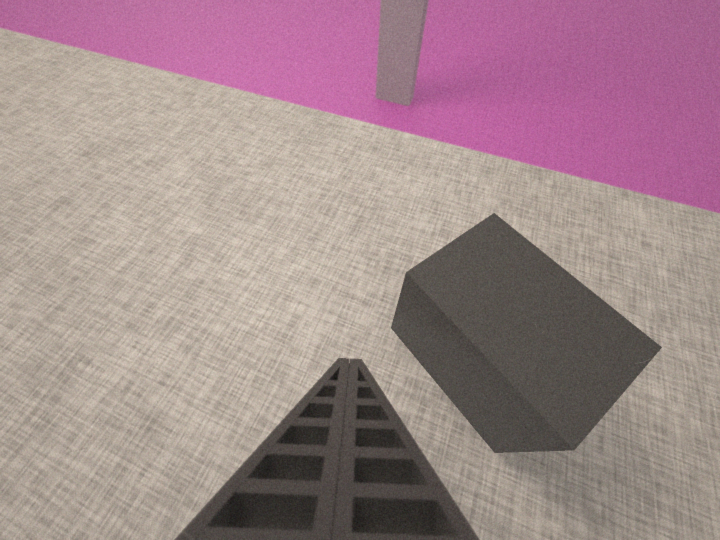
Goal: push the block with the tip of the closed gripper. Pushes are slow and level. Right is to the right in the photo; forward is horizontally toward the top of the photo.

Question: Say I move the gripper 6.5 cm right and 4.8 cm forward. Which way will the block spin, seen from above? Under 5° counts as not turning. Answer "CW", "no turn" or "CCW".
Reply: CW
